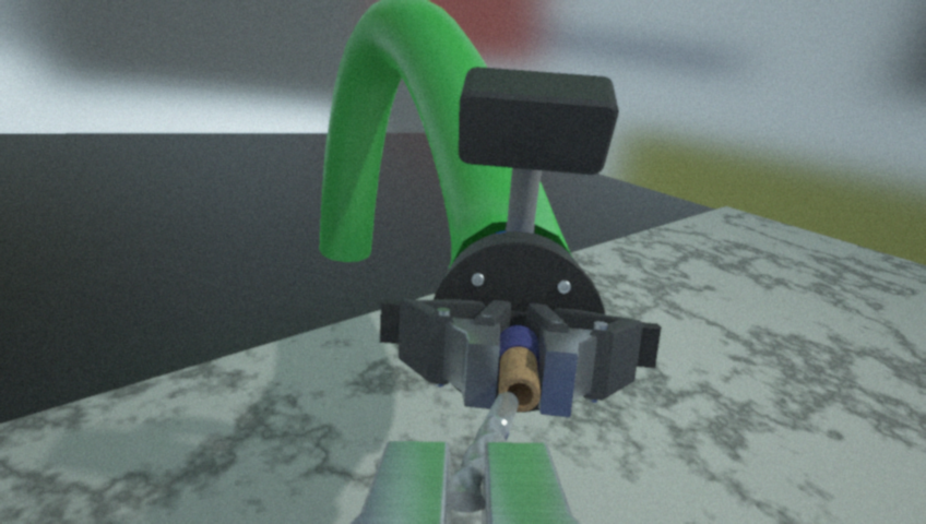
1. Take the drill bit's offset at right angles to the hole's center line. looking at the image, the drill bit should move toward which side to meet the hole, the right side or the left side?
the right side
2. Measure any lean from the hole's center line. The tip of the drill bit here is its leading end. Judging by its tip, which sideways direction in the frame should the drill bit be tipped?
Left
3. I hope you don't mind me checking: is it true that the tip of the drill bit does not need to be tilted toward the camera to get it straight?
No
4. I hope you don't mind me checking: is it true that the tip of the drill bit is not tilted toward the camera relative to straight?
Yes
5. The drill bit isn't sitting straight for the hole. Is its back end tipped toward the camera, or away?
Toward
